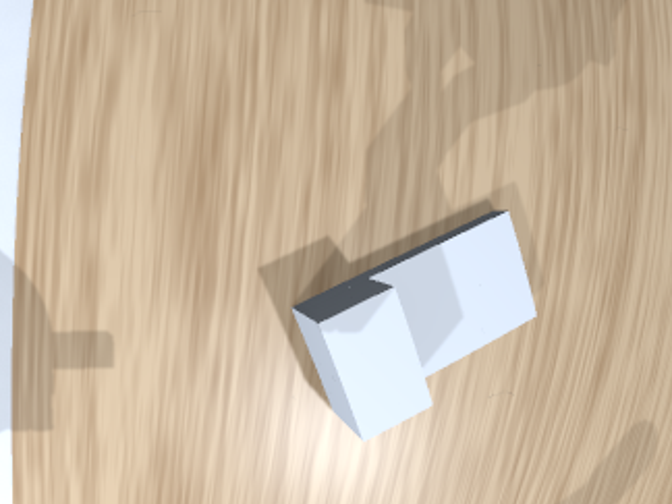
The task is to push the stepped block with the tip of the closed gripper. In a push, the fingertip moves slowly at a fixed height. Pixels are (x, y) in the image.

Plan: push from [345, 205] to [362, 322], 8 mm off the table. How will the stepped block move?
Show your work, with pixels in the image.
In the image, it goes mostly down.
The center of mass is at [403, 328]. Projected to the push's height, it's at [399, 326].
The push's line passes left of the center of mass.
Pushing down, left of the center of mass, turns it counterclockwise.
Answer: It slides, and turns counterclockwise by about 20° (seen from above).
